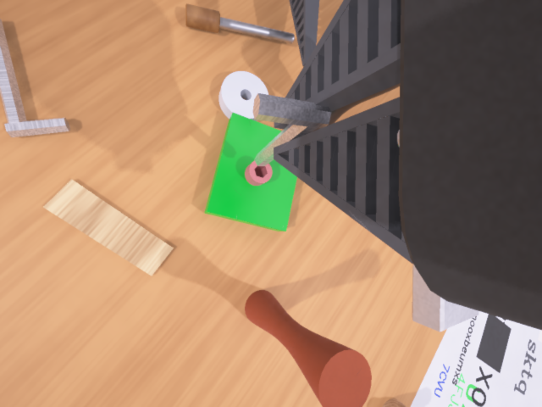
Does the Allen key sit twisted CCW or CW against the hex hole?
It sits twisted 14.0° CCW.
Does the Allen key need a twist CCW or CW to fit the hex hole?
It needs a 14.0° twist CW.
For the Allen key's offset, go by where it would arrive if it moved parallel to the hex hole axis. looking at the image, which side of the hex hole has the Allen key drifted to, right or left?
left
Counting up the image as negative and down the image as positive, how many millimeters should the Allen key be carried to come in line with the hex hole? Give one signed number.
+3.2 mm
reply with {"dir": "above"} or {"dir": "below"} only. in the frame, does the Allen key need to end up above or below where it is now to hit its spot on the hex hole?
{"dir": "below"}
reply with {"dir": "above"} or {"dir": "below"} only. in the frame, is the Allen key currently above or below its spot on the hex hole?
{"dir": "above"}
